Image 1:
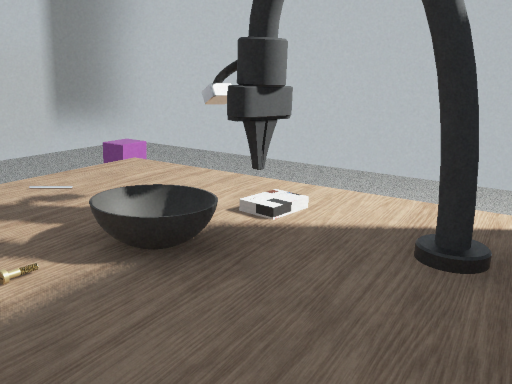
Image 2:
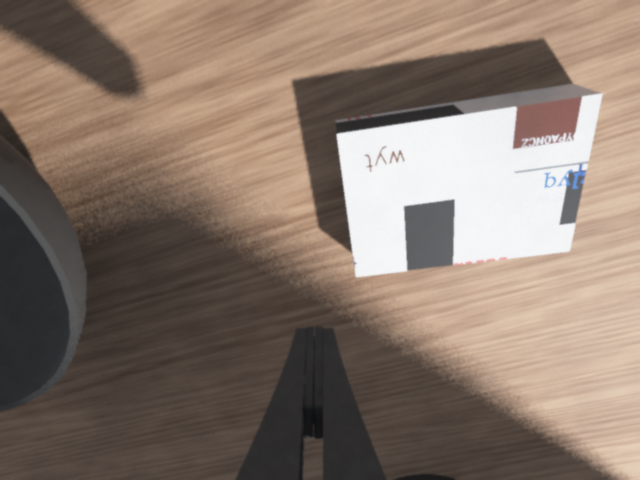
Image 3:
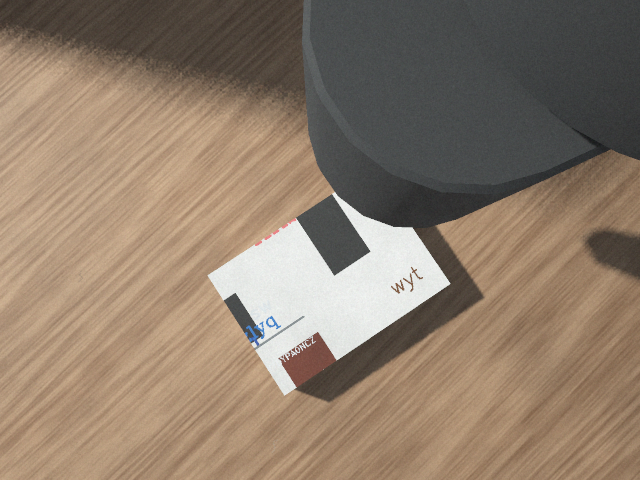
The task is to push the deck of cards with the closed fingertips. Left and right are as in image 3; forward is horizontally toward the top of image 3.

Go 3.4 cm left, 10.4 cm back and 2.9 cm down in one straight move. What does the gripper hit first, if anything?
Nothing
